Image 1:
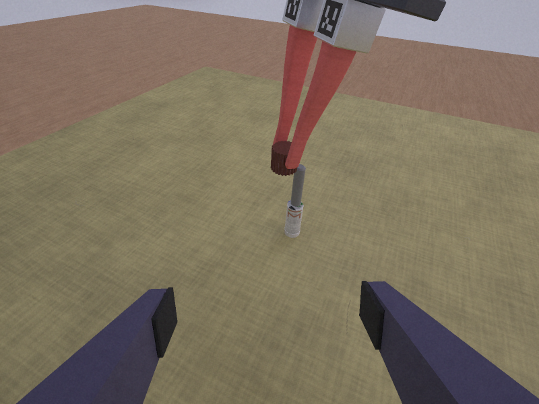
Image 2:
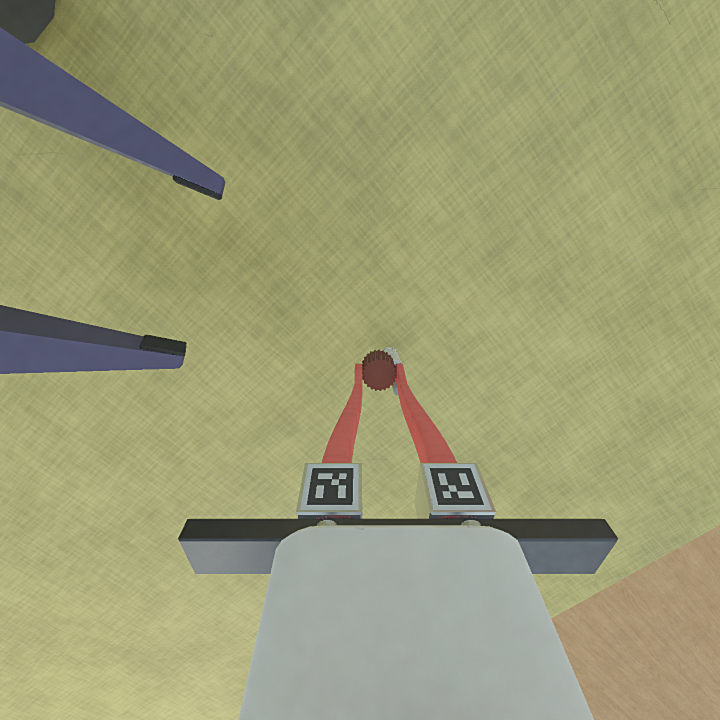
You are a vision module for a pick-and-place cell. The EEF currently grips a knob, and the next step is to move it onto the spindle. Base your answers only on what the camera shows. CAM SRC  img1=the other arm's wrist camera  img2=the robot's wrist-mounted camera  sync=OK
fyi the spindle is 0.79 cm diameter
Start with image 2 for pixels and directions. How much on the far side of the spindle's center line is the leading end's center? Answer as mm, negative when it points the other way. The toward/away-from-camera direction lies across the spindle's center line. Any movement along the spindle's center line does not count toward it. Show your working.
Image 2: leading end at [377, 364], spindle at [400, 390]
Image 1: leading end at [283, 168], spindle at [300, 166]
Let g be the gap along the axis, d the offset away from image 2's camera, and s the offset to the right in image 2
s ≈ -8.1 mm
In image 2 it looks -15.9 mm out along the axis: 0.43 g + 0.9 d + 0.05 s = -15.9
In image 1 it looks -2.2 mm out along the axis: 0.84 g + 0.39 d + 0.38 s = -2.2
Solving: g = 11.6 mm, d = -22.8 mm
Answer: -22.8
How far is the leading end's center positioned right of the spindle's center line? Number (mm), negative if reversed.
-8.1
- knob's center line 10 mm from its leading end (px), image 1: [285, 154]
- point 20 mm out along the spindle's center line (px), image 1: [303, 140]
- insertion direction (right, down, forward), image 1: [-0.04, 0.76, 0.64]
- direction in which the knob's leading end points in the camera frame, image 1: [-0.05, 0.75, 0.65]
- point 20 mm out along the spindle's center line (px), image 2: [405, 406]
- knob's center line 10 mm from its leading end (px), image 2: [378, 371]
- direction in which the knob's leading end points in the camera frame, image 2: [0.00, -0.32, 0.95]
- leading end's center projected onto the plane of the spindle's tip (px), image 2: [376, 357]
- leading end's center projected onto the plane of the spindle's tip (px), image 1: [282, 183]
